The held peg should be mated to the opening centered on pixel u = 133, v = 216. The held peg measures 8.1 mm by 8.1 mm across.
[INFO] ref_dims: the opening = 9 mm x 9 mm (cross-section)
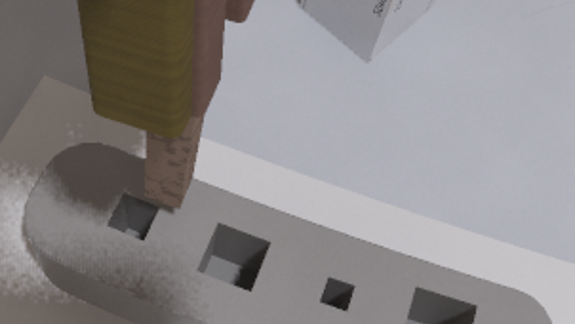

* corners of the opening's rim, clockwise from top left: (123, 192), (160, 207), (143, 241), (106, 225)
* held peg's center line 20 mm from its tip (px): (172, 150)
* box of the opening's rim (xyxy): [106, 192, 160, 241]
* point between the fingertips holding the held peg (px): (181, 35)
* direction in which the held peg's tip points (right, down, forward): [-0.07, 0.57, 0.82]
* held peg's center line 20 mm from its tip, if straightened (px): (169, 141)
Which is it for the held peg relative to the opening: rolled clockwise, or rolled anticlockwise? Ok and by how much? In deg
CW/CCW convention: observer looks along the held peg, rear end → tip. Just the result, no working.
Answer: anticlockwise, 2°
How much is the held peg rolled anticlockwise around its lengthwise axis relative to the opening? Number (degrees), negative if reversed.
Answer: 2
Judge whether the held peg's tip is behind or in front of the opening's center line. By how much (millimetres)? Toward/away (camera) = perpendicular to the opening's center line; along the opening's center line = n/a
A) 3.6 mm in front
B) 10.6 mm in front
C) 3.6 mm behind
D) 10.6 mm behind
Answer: C
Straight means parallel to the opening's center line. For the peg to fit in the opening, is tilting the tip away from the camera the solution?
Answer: No
